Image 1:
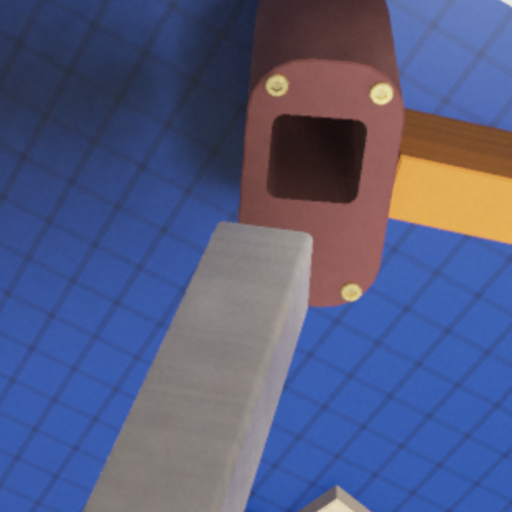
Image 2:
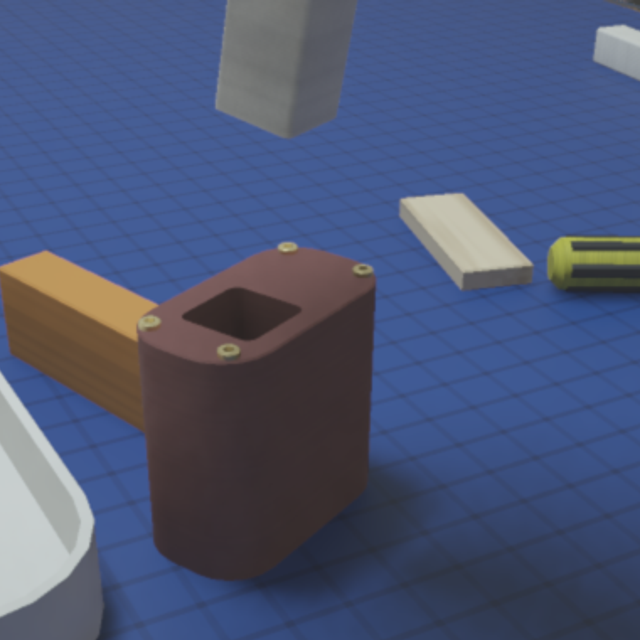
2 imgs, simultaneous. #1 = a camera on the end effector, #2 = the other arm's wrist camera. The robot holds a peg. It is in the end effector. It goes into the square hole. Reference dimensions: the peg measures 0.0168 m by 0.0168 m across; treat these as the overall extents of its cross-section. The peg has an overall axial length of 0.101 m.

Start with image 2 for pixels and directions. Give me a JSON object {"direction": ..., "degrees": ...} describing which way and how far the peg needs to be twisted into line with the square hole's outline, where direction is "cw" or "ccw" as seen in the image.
{"direction": "cw", "degrees": 3}
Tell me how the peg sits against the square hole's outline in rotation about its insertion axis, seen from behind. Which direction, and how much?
Counterclockwise, 3 degrees
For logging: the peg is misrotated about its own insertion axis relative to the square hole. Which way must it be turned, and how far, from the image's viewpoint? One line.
clockwise 3 degrees
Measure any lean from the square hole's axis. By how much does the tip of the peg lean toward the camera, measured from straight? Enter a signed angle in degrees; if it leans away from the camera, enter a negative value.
-5°
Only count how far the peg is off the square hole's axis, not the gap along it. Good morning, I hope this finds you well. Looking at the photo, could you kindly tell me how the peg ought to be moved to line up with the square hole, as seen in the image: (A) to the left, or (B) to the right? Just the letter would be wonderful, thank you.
A
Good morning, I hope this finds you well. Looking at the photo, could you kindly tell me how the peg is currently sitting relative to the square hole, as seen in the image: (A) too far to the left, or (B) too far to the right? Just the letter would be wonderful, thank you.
B
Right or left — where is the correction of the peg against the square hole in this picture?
Left
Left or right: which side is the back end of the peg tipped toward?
Right
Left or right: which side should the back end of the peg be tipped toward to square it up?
Left
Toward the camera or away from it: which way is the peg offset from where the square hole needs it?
Toward
